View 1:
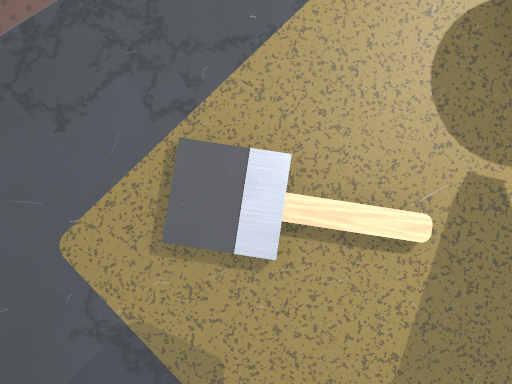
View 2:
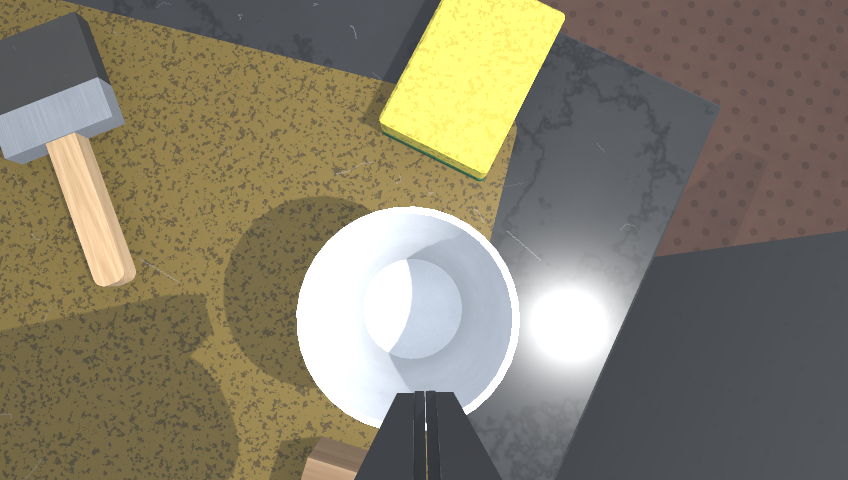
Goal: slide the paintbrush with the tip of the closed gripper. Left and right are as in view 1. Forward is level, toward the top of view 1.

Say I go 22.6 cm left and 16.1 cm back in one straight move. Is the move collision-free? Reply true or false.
true
